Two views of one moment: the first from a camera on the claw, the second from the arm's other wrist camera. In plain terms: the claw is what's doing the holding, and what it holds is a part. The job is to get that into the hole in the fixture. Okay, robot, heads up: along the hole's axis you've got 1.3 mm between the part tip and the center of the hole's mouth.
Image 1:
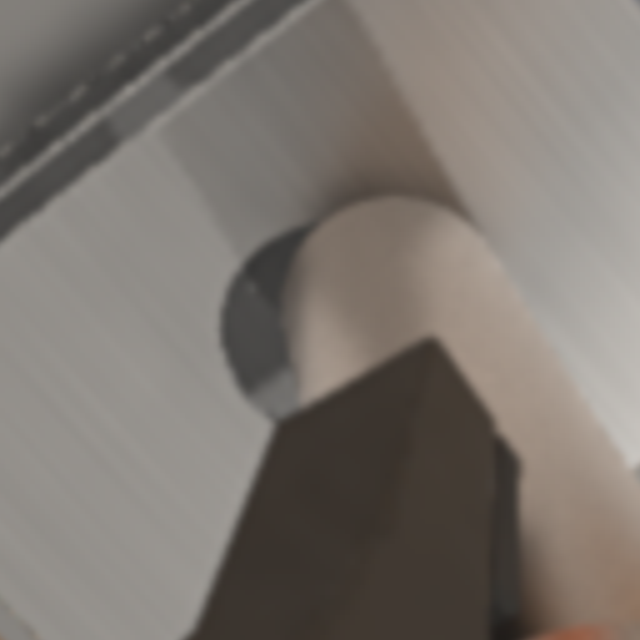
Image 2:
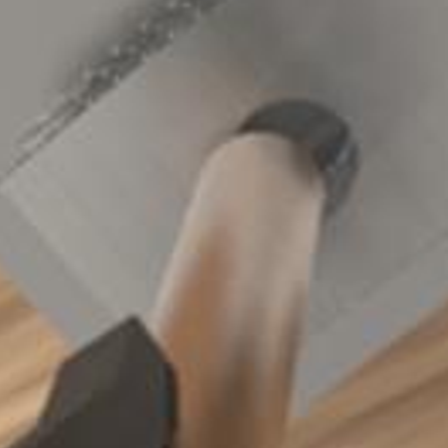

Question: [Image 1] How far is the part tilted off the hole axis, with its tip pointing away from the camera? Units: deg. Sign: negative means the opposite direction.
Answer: +7
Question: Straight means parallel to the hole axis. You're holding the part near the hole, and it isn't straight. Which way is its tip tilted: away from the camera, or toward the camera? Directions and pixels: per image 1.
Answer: away
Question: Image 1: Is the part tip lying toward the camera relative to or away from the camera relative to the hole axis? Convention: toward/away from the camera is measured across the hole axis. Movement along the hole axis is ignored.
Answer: Toward
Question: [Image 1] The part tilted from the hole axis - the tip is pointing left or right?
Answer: Left
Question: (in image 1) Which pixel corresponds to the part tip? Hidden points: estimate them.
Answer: (391, 301)
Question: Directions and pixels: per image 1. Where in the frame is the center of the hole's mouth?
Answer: (335, 332)
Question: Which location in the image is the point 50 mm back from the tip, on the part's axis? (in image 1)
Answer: (464, 478)
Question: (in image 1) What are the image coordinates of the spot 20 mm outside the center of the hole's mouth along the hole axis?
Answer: (331, 423)
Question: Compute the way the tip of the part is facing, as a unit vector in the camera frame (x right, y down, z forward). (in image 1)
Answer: [-0.16, -0.09, 0.98]
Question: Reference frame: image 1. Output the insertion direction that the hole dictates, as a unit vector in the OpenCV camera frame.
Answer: [-0.07, -0.21, 0.98]
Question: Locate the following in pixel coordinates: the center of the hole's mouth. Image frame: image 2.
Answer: (293, 163)
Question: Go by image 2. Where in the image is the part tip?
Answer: (262, 186)
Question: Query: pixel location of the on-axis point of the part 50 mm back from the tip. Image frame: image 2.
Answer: (225, 335)
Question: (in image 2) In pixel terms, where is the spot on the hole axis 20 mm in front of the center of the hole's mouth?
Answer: (295, 198)
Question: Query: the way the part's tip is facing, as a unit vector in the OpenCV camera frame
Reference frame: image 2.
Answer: [0.13, -0.41, 0.90]
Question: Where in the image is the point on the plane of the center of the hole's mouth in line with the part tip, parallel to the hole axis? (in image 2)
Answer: (262, 184)
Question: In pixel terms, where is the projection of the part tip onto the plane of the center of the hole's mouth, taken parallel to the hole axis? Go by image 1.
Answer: (391, 296)
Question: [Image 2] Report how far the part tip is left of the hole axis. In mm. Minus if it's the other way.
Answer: +5.0
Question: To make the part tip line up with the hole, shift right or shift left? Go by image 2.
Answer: Right
